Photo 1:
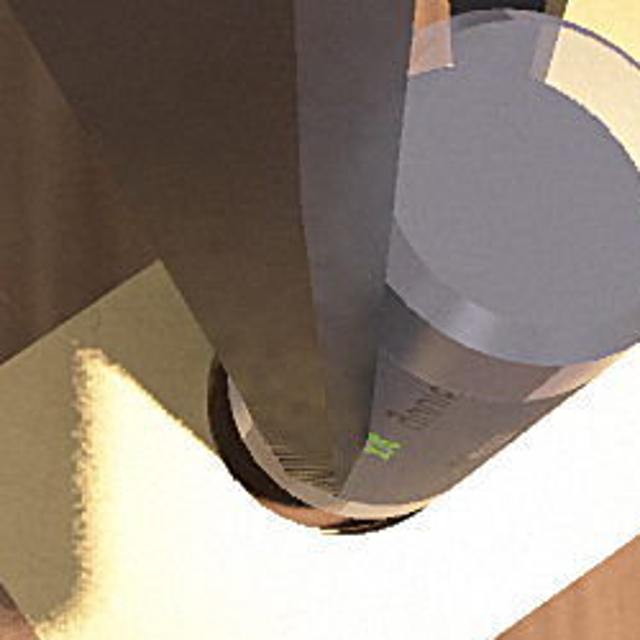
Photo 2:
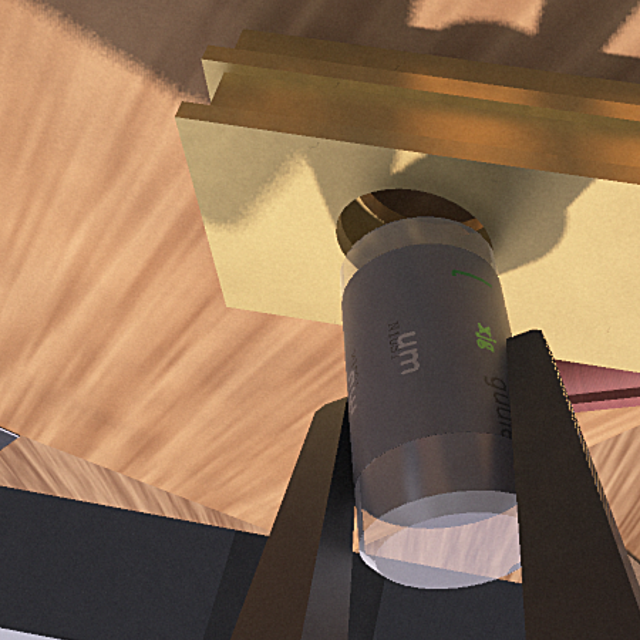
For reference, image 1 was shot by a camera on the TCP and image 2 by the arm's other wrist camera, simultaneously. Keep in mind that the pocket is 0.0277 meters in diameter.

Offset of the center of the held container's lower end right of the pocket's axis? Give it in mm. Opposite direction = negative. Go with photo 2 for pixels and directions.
1
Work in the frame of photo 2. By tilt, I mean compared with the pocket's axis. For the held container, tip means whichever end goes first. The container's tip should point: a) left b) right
b
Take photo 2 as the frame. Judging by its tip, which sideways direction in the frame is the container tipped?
Left
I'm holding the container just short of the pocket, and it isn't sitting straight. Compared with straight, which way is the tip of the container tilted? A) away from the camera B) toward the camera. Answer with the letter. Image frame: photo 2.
A
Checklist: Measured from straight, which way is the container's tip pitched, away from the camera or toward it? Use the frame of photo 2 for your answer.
The tip is pitched 8° away from the camera.
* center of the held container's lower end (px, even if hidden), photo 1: (358,390)
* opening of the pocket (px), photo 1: (344,399)
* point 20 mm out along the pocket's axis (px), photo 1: (356,390)
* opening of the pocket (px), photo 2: (413,245)
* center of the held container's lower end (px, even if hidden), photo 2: (417,266)
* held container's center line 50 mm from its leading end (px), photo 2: (454,529)
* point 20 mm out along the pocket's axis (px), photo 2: (391,339)
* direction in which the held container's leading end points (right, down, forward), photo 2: [-0.11, -0.79, 0.61]
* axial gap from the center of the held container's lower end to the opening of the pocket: 4 mm
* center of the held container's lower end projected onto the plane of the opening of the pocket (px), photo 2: (421,246)
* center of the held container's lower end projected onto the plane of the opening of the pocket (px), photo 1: (355,392)
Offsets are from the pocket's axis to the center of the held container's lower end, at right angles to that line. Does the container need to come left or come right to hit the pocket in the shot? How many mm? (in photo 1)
Left, 1 mm
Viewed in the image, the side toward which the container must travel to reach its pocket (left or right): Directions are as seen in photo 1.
Left
